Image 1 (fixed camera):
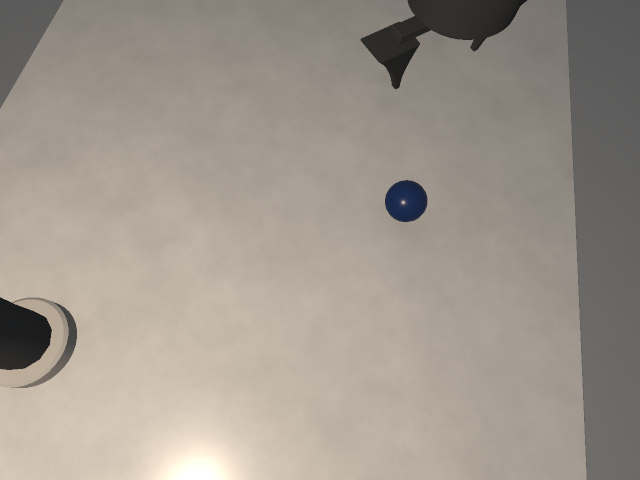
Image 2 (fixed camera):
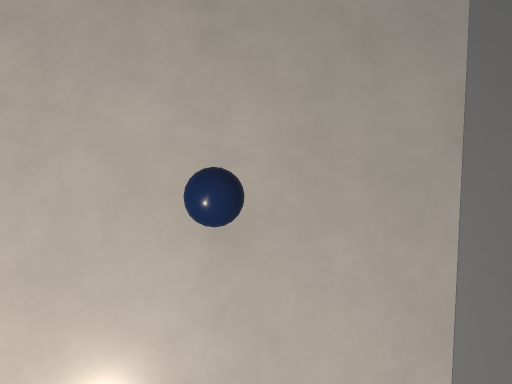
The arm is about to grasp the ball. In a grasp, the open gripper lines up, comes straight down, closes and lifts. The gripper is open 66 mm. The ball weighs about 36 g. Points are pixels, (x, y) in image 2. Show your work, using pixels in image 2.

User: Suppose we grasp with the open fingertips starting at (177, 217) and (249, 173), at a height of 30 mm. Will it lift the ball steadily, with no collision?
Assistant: Way in: clear.
The fingers overlap it by 19 mm from their tips.
Width at the pads: 46 mm
Once gripped, the pads press on it about 10° from head-on.
Weight: about 36 g
Center of mass: (214, 197), 0 mm horizontally from the middle of where it's gripped
The pads can hold that.
Answer: Yes.
